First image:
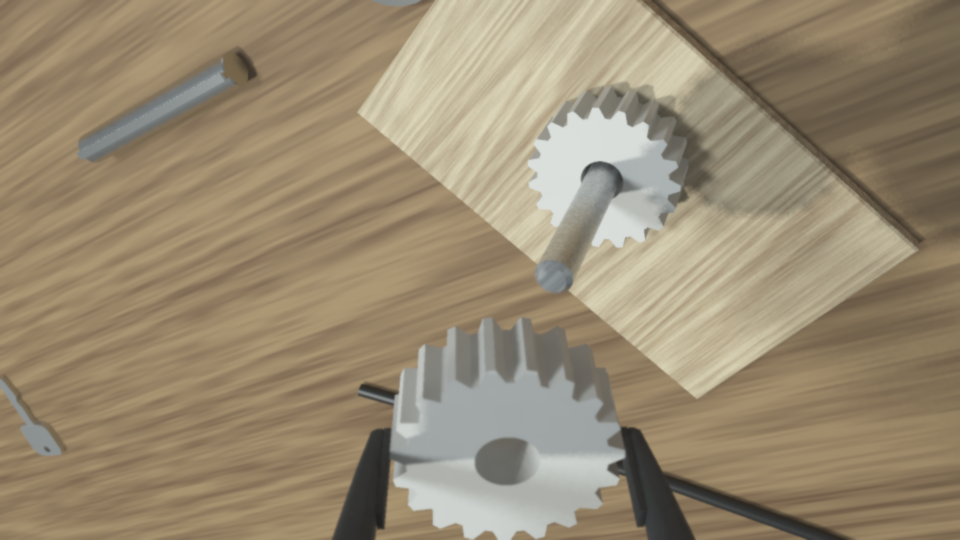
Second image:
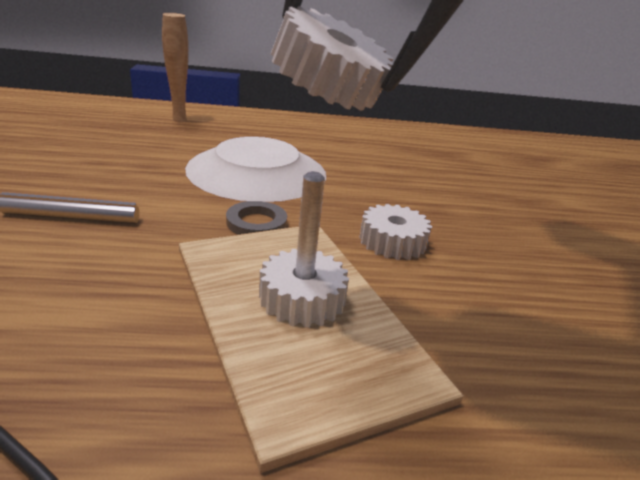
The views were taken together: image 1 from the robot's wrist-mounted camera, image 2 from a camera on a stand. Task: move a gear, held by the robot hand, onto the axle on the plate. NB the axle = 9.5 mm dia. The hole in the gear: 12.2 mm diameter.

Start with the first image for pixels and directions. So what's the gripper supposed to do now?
Swing the gear's rear end 19° to the left and 8° further from the camera, pivoting on its leading end. Move the gear 2.5 mm to the left and 2.1 mm nearer to the camera. Then slide it straight on.
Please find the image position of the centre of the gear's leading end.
x=503, y=405
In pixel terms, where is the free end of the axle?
x=552, y=280
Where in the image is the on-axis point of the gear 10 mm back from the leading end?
x=506, y=440
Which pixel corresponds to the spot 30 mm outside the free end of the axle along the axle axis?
x=513, y=357
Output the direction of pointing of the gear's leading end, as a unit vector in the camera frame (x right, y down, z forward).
[-0.02, -0.54, 0.84]
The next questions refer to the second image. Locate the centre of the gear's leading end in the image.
x=324, y=76
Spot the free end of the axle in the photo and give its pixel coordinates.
x=314, y=174
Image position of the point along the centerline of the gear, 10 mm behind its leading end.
x=335, y=52
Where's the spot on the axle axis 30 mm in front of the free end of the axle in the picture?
x=321, y=104
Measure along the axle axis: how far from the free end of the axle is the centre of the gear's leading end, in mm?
41.5 mm
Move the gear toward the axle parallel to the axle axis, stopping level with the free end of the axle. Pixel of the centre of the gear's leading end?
x=314, y=177
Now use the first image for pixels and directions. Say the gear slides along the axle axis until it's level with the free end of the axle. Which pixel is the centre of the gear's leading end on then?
x=558, y=291
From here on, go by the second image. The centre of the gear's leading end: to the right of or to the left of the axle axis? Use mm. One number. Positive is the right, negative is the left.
0.2
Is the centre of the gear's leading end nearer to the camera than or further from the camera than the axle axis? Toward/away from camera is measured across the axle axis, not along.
nearer
